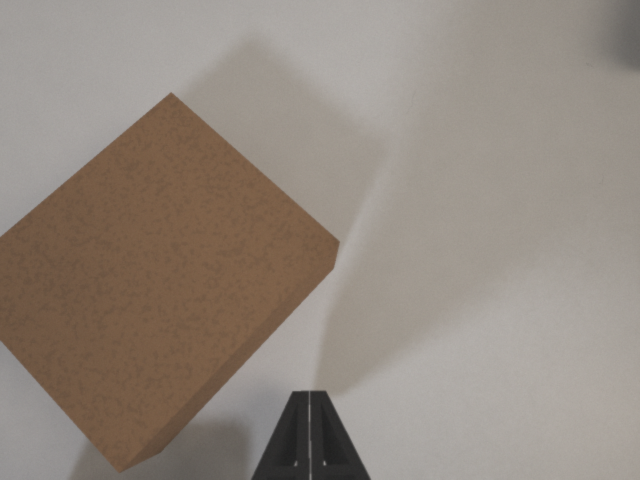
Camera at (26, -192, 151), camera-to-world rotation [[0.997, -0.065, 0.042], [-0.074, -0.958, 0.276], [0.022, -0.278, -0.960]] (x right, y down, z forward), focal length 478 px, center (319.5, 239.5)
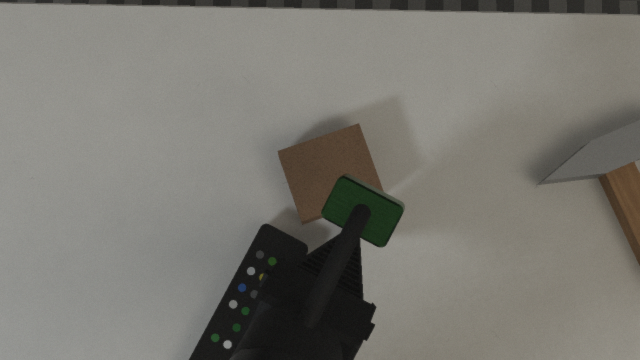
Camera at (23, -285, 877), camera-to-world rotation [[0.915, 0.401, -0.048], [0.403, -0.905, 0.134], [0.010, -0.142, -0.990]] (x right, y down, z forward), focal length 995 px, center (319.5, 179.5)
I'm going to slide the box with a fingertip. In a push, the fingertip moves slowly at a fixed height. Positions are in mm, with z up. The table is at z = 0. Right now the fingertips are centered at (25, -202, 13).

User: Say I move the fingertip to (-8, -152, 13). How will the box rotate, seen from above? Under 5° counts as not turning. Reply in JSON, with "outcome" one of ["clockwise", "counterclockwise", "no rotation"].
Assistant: {"outcome": "counterclockwise"}
